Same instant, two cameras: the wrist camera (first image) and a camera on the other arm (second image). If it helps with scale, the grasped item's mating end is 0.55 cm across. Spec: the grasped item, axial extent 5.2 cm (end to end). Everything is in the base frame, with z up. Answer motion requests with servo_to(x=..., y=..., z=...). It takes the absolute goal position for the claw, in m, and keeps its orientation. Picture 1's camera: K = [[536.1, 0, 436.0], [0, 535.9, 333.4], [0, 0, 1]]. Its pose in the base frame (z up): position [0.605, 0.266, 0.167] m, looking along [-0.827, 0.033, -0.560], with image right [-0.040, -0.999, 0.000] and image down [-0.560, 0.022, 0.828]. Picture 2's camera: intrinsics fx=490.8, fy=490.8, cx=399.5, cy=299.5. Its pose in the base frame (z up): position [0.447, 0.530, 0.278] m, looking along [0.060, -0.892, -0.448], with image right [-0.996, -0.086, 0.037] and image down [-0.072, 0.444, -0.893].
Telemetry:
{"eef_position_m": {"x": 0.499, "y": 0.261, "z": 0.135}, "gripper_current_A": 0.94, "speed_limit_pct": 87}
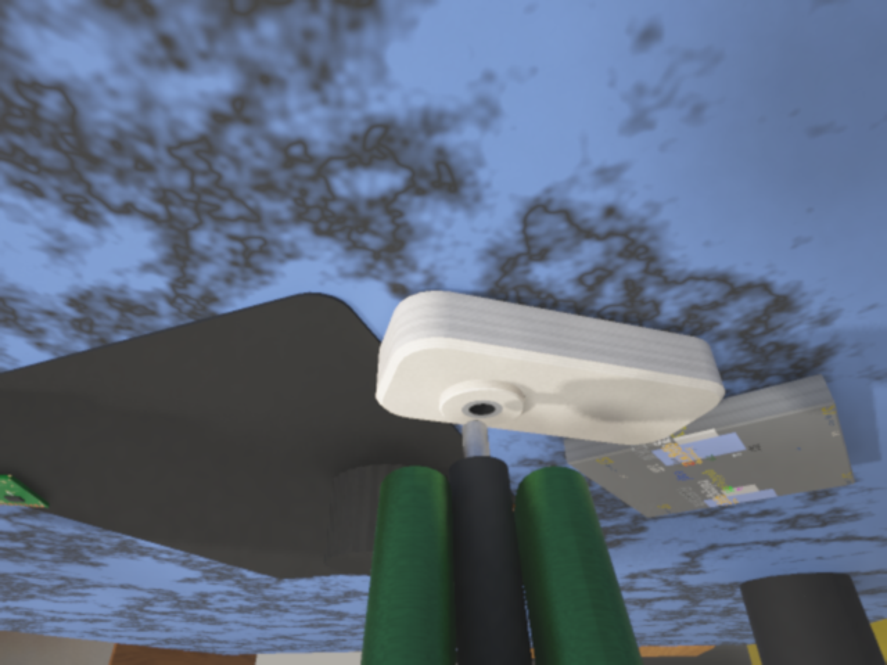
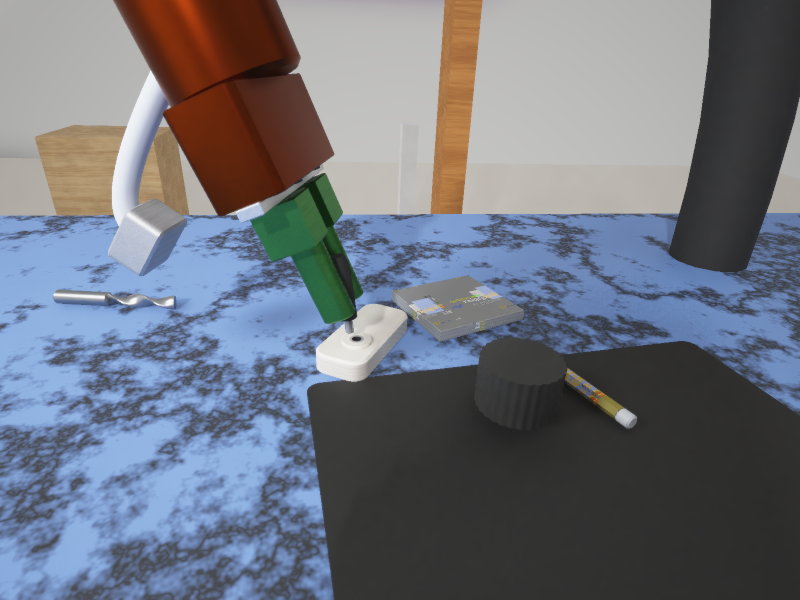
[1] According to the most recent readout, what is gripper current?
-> 0.94 A
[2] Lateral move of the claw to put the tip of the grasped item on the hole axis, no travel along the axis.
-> servo_to(x=0.495, y=0.259, z=0.135)
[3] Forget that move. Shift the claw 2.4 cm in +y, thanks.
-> servo_to(x=0.499, y=0.285, z=0.135)
